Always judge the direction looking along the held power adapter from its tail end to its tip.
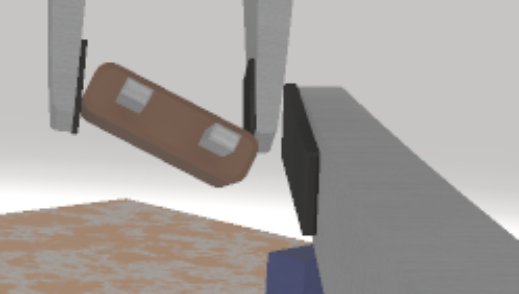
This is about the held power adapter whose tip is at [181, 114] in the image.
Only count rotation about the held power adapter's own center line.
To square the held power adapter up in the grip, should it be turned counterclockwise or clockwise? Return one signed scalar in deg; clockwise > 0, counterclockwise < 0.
21.1
